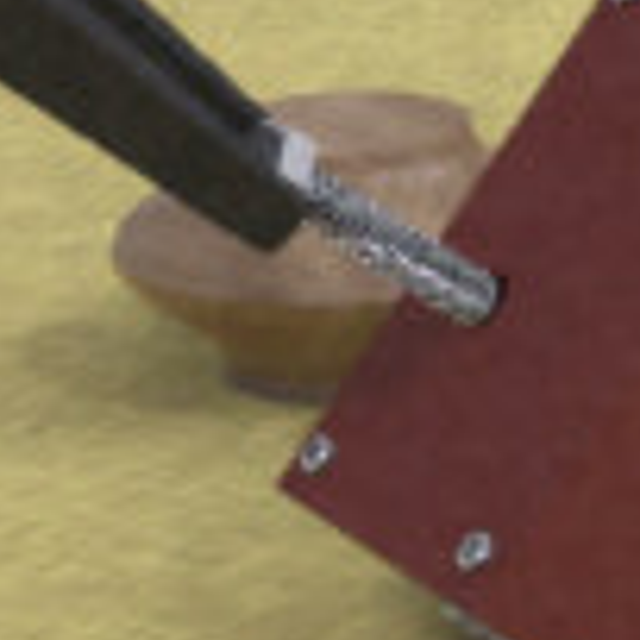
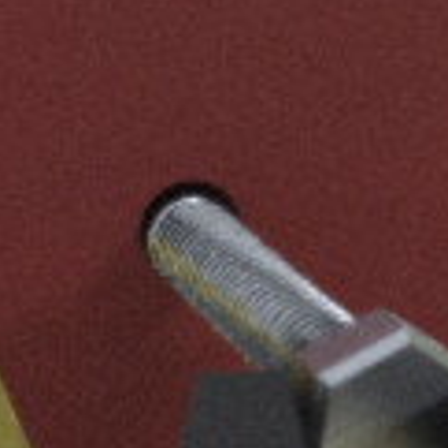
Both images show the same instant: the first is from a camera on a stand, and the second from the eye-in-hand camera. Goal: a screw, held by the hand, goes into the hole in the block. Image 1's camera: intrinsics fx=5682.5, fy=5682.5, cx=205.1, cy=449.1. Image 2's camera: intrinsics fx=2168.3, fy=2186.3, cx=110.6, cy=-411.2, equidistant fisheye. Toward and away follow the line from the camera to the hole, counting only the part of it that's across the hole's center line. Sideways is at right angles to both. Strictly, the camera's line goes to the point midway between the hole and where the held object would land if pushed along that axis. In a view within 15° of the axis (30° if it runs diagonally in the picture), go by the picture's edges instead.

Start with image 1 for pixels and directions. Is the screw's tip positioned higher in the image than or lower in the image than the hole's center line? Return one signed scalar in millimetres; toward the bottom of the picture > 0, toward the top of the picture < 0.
0.3
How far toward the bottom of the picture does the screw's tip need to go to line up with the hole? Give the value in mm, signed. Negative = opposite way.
-0.3
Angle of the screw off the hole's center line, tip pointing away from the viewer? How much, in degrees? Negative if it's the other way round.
8
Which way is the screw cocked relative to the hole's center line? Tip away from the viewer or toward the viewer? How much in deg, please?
Away, 8°
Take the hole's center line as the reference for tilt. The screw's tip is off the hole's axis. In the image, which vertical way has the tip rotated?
Up
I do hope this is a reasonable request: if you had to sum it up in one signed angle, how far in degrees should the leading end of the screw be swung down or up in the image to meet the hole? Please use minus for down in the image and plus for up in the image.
-3°
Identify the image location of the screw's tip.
[477, 299]
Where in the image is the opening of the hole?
[483, 301]
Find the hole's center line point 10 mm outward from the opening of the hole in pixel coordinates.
[417, 253]
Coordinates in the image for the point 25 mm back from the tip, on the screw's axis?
[316, 200]
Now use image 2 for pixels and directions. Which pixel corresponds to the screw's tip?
[188, 238]
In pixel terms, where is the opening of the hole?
[191, 230]
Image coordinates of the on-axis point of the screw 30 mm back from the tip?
[363, 397]
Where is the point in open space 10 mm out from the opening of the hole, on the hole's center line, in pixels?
[218, 276]
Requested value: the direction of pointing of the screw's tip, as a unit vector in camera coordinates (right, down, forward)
[-0.28, -0.02, 0.96]
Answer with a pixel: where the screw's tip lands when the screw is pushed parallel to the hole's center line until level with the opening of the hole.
[187, 236]
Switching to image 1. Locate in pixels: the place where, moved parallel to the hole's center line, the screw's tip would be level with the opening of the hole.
[480, 302]
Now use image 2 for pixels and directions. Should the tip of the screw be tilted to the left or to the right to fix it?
The tip should be tilted to the right.
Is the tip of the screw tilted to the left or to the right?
The tip is tilted to the left.
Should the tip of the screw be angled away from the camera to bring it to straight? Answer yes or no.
yes
